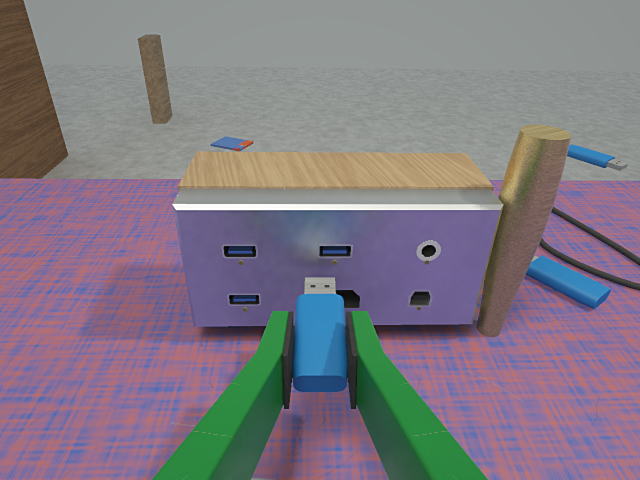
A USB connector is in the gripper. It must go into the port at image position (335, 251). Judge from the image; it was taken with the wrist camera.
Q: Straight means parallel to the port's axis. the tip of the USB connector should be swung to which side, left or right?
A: left

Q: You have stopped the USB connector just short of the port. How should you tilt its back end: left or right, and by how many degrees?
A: Right, 2.0°

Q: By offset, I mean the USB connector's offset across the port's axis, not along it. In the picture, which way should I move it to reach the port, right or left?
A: right

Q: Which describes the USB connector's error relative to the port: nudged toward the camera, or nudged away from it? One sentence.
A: It's nudged away from the camera.

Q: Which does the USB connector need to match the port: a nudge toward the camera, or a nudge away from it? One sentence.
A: It needs a nudge toward the camera.
